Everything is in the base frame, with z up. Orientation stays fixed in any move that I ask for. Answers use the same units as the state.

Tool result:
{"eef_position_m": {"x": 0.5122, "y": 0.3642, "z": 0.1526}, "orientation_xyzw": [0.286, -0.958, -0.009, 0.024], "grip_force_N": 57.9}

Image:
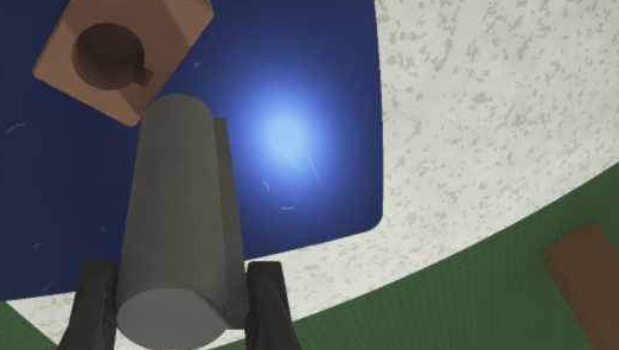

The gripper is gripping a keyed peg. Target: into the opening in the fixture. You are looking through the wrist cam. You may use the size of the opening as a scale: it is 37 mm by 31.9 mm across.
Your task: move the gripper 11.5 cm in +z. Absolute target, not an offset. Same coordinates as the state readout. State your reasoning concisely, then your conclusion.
Now at {"x": 0.5122, "y": 0.3642, "z": 0.1526}
Move by {"x": 0.0000, "y": 0.0000, "z": 0.1150}
x: 0.5122 + 0.0000 = 0.5122
y: 0.3642 + 0.0000 = 0.3642
z: 0.1526 + 0.1150 = 0.2676
Answer: {"x": 0.5122, "y": 0.3642, "z": 0.2676}
